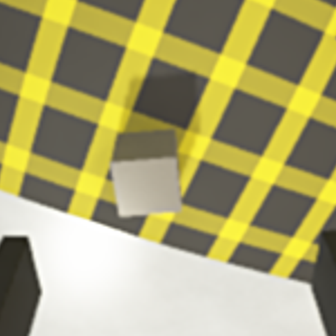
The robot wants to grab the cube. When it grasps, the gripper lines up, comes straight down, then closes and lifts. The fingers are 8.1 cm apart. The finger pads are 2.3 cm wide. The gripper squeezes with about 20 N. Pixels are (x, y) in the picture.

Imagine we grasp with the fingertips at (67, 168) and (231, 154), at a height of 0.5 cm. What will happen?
It's held firmly, and lifts cleanly.
